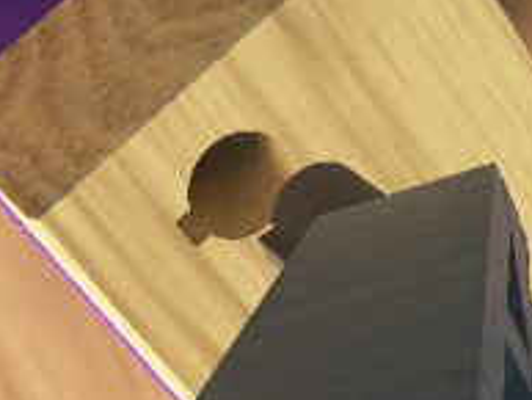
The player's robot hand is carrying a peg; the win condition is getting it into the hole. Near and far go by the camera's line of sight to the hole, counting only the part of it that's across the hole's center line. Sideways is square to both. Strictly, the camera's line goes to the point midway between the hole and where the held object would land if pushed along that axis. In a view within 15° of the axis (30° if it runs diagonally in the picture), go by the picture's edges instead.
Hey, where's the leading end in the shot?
(320, 211)
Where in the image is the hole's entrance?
(240, 185)
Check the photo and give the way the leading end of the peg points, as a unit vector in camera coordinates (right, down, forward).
[-0.49, -0.21, 0.85]
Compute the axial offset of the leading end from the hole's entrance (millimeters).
7.0
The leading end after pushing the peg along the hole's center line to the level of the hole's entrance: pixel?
(284, 185)
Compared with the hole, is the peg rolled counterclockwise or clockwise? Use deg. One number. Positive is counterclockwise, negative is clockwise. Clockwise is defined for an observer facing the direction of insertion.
-11
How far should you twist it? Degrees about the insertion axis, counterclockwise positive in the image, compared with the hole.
+11
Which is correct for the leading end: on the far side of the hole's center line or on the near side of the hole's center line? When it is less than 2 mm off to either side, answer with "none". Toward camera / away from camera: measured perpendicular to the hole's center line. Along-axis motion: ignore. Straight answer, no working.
Far side
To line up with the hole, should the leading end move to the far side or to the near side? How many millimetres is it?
3.6 mm to the near side
